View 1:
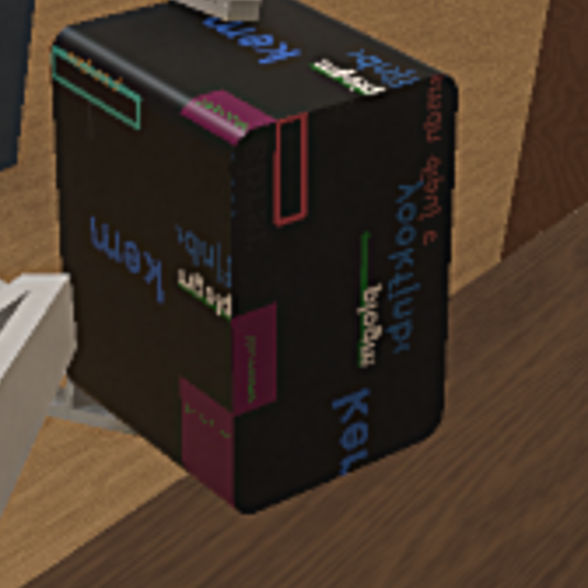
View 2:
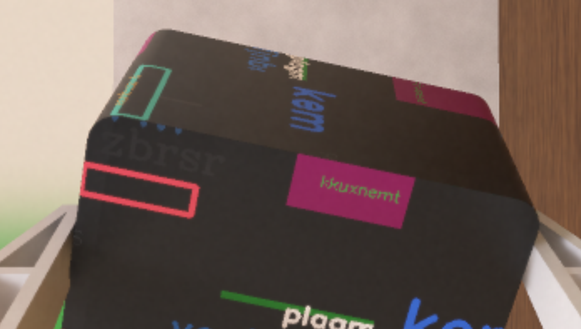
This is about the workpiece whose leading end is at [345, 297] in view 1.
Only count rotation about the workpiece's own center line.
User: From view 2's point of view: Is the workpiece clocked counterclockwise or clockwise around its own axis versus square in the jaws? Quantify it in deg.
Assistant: Clockwise, 11.7°
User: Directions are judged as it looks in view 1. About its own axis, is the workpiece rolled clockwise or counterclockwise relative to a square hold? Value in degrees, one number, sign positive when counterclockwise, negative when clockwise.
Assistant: 11.7
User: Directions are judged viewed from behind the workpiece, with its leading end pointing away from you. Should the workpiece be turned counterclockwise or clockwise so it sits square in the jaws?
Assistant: Counterclockwise
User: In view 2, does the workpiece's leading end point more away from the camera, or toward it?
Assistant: Away
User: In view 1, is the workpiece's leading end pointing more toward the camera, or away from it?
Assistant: Toward
